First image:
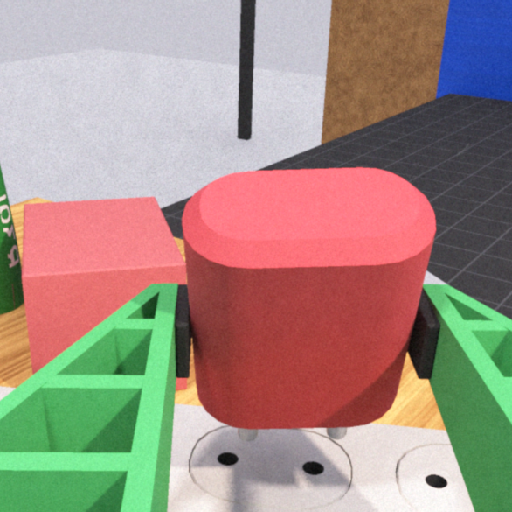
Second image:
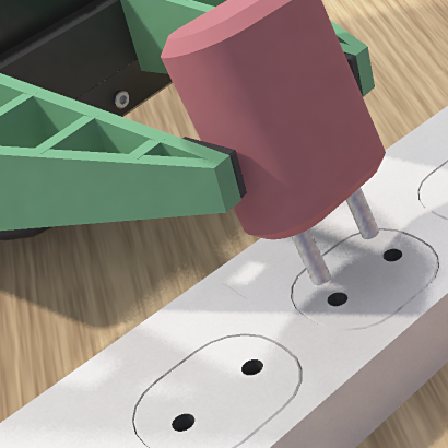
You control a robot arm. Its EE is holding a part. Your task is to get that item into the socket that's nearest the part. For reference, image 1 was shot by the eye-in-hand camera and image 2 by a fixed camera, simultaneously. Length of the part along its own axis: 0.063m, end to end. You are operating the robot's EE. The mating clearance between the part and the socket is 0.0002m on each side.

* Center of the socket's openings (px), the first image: (270, 463)
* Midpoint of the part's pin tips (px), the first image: (291, 433)
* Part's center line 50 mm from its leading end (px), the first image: (303, 265)
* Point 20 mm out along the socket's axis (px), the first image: (274, 386)
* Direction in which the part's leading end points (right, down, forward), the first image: [0.04, 0.68, 0.74]
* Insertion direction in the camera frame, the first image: [-0.01, 0.89, 0.45]
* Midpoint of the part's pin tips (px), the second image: (347, 257)
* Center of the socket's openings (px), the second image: (365, 276)
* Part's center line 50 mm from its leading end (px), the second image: (259, 62)
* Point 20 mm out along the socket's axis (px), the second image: (355, 209)
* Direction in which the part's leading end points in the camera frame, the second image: [0.35, 0.88, 0.32]
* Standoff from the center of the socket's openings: 9 mm
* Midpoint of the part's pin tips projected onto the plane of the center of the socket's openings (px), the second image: (352, 286)
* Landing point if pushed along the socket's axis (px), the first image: (289, 465)
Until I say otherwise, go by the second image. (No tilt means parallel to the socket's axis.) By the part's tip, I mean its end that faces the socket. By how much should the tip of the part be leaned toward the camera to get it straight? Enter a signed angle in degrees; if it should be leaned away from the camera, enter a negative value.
-16°
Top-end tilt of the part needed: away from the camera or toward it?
The top end needs tilting 16° toward the camera.
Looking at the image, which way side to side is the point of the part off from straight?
Right
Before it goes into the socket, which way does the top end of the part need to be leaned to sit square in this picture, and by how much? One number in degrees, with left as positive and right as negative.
-14°
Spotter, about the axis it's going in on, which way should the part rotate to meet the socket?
Clockwise
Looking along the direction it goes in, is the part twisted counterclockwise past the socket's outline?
Yes.
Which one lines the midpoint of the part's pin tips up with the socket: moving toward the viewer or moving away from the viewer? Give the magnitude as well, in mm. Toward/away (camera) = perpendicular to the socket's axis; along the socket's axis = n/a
Away, 3 mm
